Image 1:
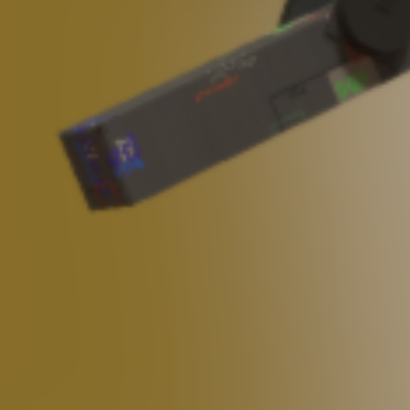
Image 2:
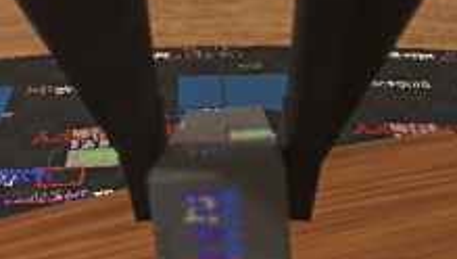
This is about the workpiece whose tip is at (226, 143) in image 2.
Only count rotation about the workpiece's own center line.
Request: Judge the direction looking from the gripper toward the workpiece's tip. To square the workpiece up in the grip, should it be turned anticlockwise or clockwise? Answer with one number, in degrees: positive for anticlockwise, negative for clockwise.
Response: -5
